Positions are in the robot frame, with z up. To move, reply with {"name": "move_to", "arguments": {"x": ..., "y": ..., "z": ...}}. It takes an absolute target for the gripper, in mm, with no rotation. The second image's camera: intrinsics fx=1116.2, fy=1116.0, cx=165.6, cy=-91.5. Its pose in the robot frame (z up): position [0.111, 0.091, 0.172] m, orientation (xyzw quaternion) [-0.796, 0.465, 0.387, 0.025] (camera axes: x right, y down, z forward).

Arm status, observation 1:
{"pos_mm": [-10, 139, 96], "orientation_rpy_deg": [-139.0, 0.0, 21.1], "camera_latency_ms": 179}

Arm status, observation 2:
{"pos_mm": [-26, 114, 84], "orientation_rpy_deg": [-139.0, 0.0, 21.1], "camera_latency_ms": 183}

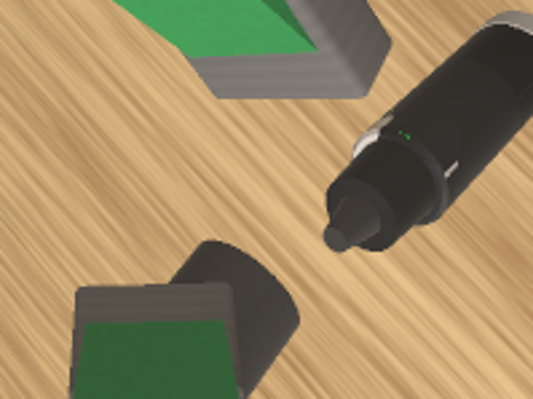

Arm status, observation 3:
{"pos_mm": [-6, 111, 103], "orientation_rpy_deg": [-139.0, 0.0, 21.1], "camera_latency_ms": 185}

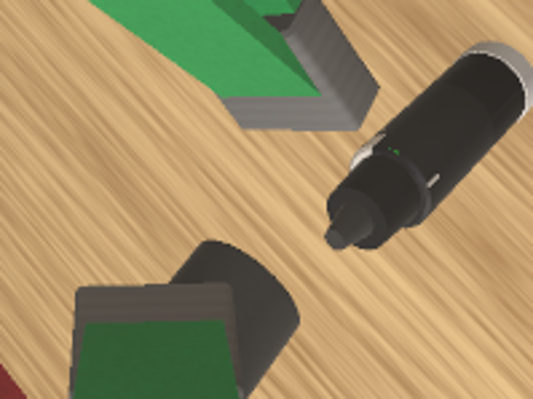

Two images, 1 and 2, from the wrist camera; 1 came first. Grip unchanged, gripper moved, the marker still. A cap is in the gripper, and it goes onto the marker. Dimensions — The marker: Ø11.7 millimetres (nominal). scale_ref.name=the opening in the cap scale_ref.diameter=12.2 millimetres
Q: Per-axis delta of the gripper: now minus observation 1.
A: [4, -28, 7]
